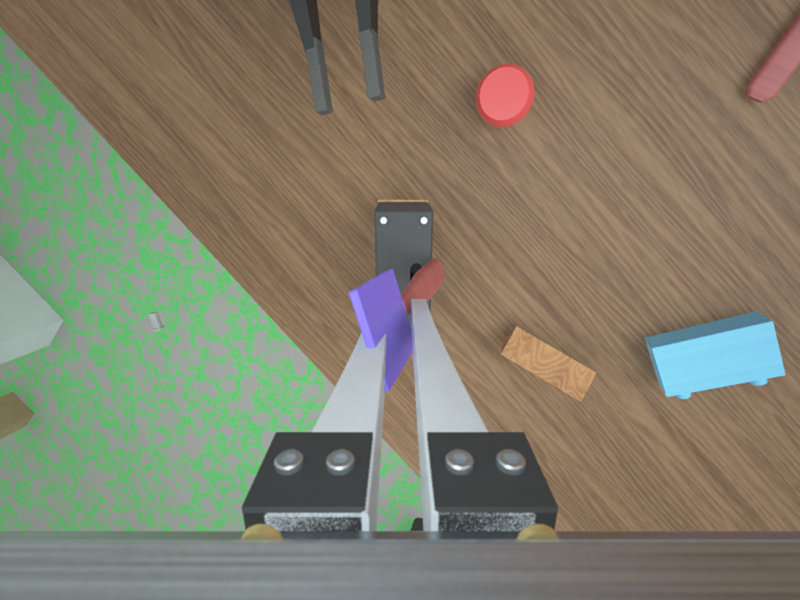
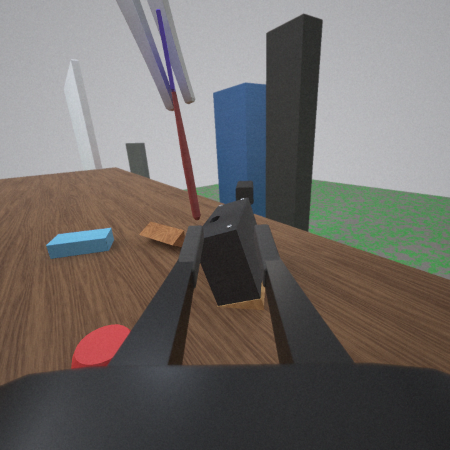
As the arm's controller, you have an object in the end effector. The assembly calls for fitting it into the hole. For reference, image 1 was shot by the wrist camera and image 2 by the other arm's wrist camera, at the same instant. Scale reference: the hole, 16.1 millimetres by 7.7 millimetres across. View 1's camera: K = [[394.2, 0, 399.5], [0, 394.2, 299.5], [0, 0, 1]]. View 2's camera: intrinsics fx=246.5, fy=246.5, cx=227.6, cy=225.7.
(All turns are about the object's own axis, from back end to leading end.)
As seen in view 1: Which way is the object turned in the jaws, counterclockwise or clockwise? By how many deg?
Counterclockwise, 17 deg
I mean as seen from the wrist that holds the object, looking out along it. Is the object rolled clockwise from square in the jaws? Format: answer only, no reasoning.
No
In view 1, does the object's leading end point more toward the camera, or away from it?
Away
